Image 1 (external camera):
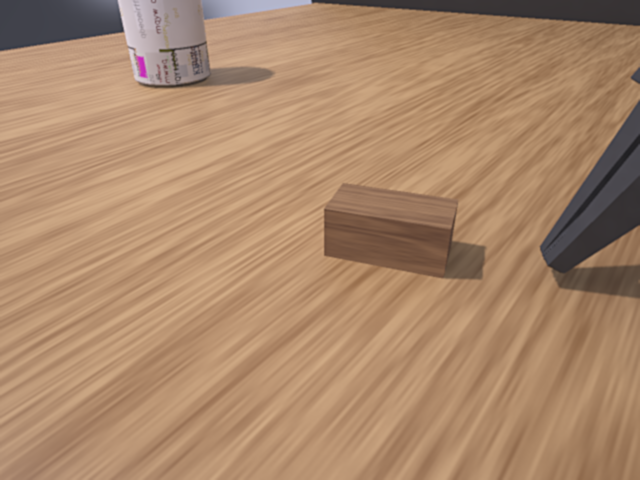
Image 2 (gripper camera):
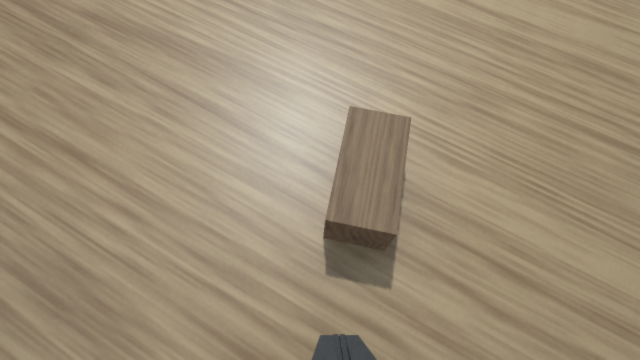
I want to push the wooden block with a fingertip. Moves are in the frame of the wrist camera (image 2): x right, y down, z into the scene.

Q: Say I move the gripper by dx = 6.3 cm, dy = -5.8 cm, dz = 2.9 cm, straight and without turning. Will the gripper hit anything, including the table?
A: No
